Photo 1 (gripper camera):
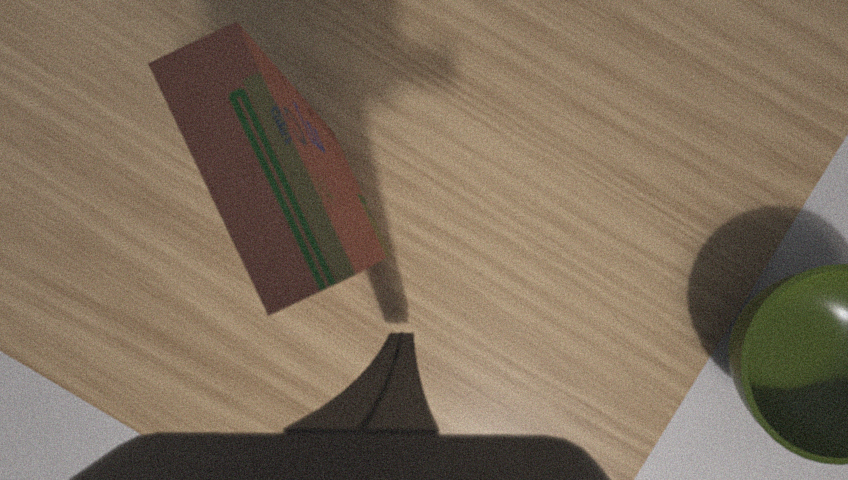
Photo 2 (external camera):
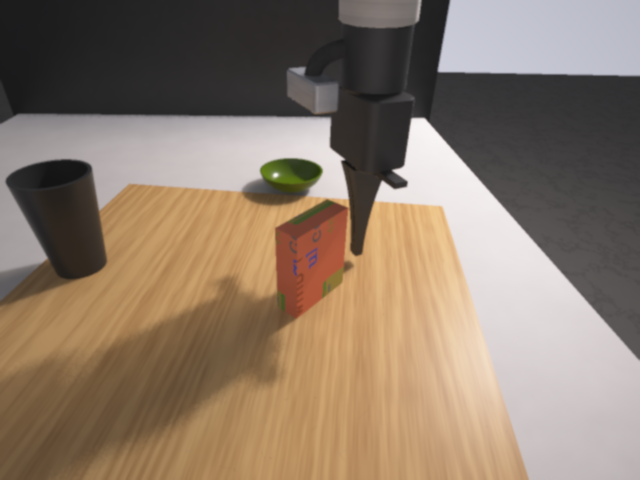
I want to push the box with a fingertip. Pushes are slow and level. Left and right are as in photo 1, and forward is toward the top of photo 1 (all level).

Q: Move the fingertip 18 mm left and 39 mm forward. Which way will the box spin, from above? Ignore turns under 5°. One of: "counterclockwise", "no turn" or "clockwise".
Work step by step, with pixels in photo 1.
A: The push goes from (402, 340) to (363, 260).
In photo 1, it goes mostly up.
The center of mass is at (312, 192). Projected to the push's height, it's at (336, 201).
The push's line passes through the center of mass.
Pushing up, through the center of mass, slides it with almost no turn.
Answer: no turn
